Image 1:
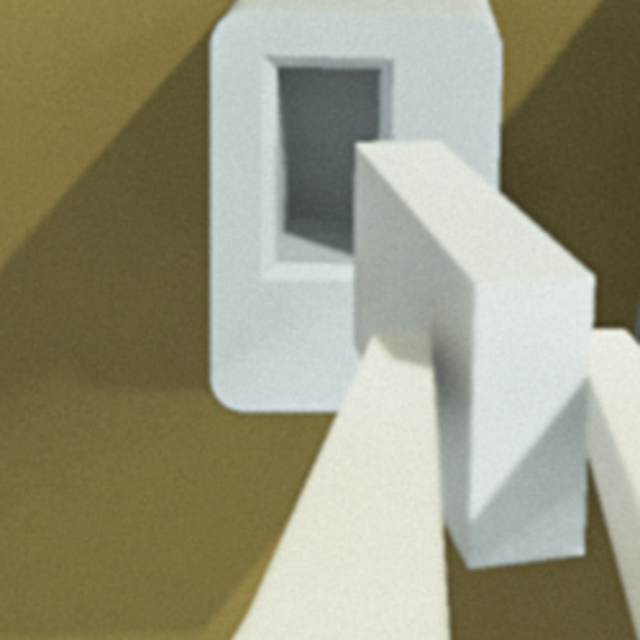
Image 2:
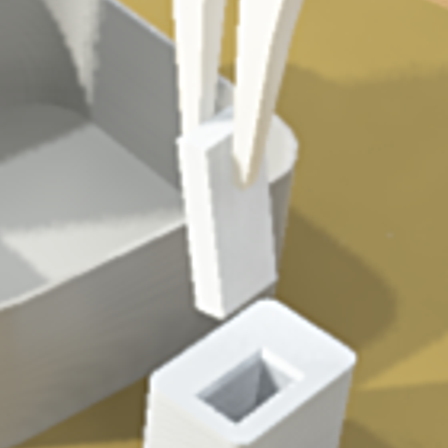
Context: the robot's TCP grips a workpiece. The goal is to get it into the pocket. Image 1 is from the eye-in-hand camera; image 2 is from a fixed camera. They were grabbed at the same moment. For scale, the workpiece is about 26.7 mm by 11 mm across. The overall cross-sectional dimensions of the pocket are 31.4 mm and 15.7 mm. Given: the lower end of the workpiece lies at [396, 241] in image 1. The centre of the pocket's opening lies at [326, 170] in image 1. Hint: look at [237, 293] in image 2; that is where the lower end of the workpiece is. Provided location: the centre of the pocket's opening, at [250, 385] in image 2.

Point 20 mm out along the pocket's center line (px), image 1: [318, 208]
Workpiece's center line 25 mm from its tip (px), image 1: [437, 297]
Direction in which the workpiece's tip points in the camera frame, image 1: [-0.32, -0.14, 0.94]
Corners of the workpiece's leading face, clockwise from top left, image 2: [197, 307], [251, 268], [276, 279], [222, 319]
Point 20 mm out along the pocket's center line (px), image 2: [256, 342]
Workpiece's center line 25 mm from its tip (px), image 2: [231, 230]
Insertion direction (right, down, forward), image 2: [-0.12, 0.74, 0.66]
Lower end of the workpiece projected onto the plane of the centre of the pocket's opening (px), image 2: [226, 369]
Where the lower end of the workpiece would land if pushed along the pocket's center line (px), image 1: [398, 172]

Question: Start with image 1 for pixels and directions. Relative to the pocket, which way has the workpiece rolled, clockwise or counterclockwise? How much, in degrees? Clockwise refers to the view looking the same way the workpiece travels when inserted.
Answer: 0°

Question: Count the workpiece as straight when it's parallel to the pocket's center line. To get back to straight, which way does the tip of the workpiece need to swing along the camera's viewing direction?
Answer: Toward the camera

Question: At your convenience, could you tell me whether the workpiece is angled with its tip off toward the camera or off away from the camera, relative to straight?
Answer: Away

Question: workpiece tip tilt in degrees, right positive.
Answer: -11

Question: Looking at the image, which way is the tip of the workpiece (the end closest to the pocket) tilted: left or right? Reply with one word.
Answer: left

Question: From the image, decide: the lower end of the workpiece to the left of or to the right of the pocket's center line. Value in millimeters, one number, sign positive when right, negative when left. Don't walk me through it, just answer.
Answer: 11

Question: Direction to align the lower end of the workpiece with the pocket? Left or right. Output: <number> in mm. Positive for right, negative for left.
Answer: -11
